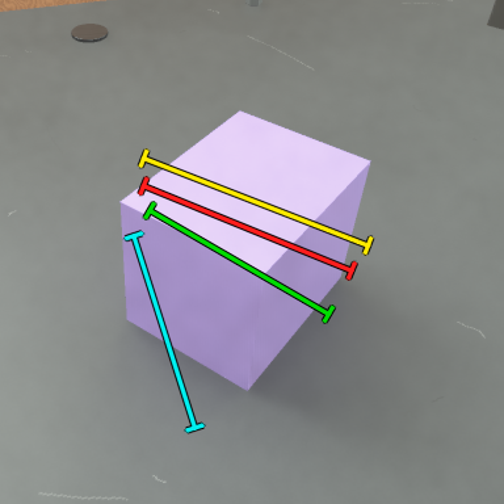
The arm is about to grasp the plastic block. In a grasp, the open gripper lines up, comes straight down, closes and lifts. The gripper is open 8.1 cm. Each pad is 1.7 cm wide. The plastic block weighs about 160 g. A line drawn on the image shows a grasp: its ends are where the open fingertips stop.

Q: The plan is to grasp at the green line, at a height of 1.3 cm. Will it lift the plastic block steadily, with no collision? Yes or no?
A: Yes
